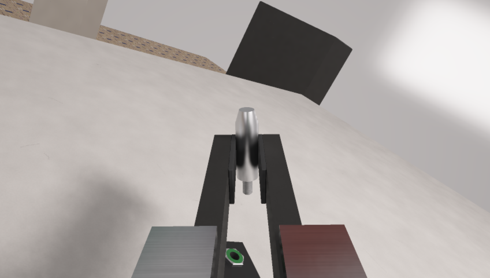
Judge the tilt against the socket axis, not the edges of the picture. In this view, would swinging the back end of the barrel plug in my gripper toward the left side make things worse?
Yes

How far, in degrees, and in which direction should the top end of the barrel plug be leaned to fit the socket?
24.8° to the right

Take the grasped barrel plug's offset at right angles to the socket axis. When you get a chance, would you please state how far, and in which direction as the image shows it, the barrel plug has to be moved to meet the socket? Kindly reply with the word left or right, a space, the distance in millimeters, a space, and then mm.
right 11 mm

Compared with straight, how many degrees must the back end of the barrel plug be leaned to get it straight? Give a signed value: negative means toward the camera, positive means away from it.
+11.6°

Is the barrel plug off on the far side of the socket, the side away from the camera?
Yes

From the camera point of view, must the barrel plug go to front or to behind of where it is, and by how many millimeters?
To front, 16 mm

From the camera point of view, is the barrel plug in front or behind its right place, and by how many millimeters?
Behind, 16 mm
